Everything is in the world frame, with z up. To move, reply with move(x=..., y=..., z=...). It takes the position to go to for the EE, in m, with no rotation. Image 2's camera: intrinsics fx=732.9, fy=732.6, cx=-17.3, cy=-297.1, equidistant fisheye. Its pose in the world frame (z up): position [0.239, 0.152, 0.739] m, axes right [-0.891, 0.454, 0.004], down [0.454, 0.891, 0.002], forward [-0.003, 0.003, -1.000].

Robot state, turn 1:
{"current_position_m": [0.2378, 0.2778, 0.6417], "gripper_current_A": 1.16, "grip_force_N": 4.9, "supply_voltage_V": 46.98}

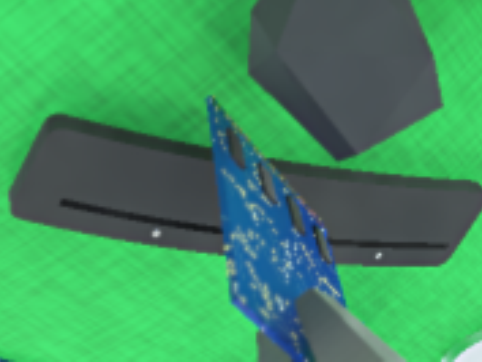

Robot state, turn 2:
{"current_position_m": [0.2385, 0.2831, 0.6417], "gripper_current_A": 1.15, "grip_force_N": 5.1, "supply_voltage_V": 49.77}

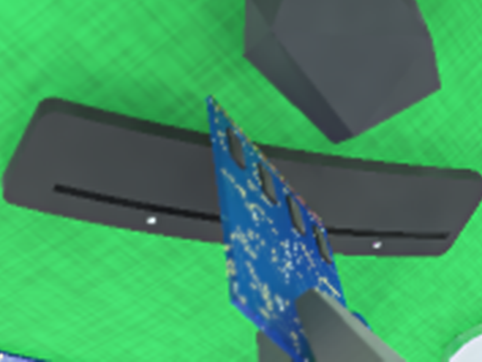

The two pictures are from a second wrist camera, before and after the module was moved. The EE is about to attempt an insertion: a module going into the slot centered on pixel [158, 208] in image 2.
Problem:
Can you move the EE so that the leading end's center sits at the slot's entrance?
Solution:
move(x=0.2684, y=0.2836, z=0.6369)
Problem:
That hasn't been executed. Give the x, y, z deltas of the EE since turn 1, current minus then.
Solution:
[0.0007, 0.0053, 0.0000]
